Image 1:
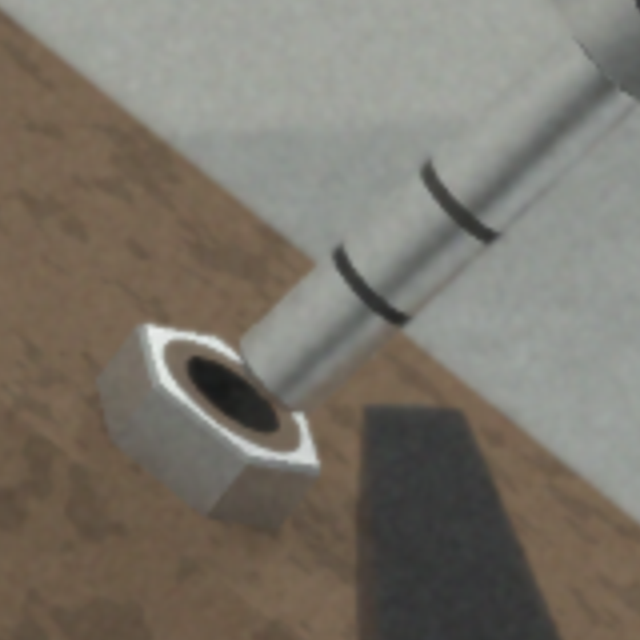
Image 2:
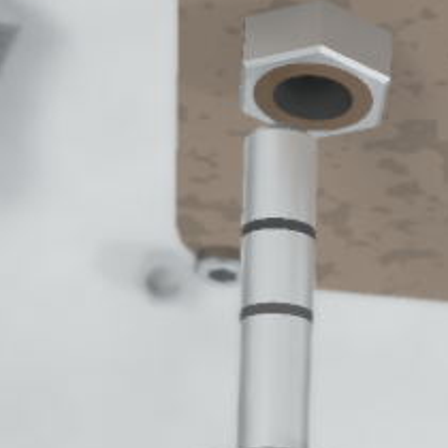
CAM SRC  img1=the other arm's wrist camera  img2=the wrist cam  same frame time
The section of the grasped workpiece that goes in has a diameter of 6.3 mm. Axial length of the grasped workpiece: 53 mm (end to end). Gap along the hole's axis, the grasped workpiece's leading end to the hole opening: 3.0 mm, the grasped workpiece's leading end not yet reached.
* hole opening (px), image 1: (232, 395)
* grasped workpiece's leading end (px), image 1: (267, 384)
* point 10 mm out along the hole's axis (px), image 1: (325, 274)
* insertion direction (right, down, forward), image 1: [-0.55, 0.73, 0.40]
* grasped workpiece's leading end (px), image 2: (281, 133)
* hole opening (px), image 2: (312, 97)
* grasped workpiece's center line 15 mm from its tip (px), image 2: (277, 297)
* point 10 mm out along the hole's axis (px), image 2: (307, 198)
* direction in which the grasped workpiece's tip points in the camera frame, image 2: [0.01, -0.99, 0.17]
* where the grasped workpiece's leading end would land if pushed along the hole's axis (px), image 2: (283, 104)
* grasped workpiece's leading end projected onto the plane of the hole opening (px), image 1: (239, 420)

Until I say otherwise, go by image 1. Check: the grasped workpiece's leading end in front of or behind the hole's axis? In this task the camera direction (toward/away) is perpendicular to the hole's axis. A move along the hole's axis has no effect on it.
in front

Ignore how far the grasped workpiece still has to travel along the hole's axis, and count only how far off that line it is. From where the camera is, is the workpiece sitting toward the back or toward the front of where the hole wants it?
front

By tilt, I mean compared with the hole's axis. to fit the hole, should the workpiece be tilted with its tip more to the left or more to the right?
right

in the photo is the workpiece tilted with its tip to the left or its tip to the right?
left
